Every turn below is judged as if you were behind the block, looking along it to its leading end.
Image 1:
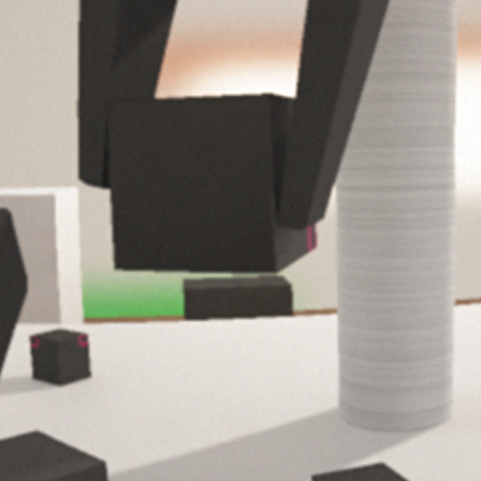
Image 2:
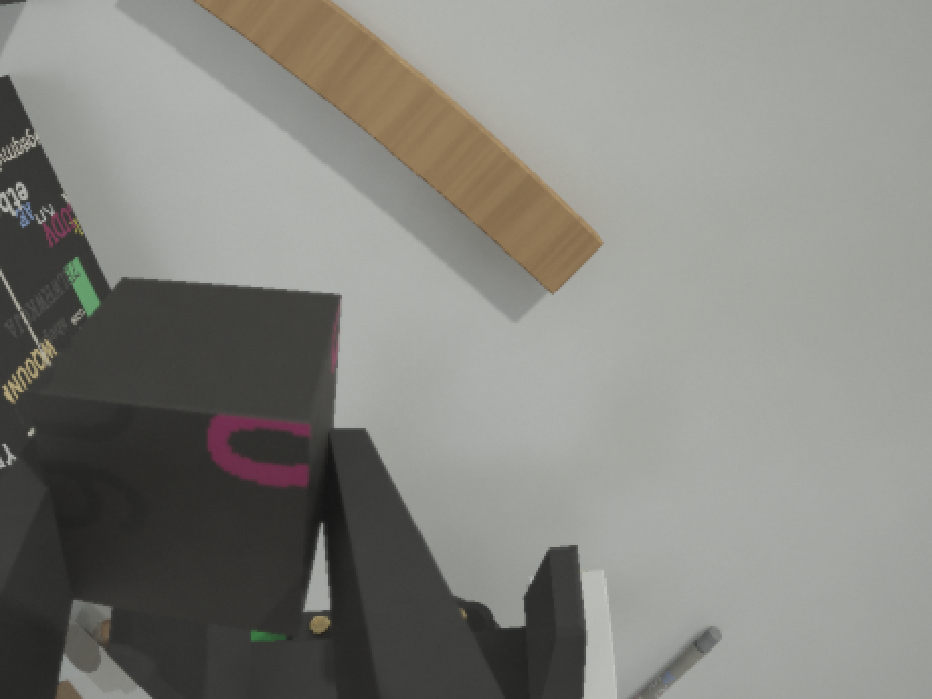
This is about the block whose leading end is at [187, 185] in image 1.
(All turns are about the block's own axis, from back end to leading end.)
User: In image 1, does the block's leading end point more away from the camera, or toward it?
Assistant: toward
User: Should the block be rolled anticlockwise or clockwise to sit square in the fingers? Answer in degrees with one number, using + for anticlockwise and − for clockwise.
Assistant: 11.4
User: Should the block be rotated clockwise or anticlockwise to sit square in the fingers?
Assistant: anticlockwise
